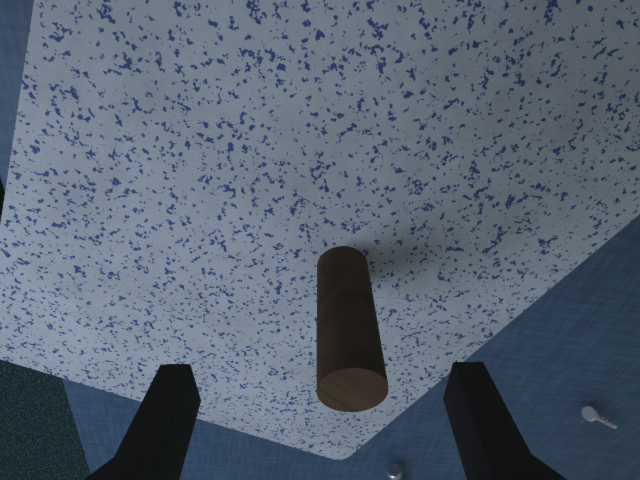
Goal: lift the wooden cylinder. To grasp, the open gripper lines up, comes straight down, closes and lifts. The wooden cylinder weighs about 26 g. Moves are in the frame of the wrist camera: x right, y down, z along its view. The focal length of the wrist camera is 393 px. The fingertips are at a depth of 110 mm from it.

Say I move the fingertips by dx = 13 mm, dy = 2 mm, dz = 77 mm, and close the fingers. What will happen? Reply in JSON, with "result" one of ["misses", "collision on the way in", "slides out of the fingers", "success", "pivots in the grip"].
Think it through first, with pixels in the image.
Open fingertips: [274, 328] and [421, 326]
Their height above the table: 34 mm
Way in: clear.
The fingers overlap it by 41 mm from their tips.
Width at the pads: 27 mm
Once gripped, the pads press on it about 5° from head-on.
Weight: about 26 g
Center of mass: [346, 318], 9 mm horizontally from the middle of where it's gripped
The pads can hold that.
Answer: {"result": "success"}
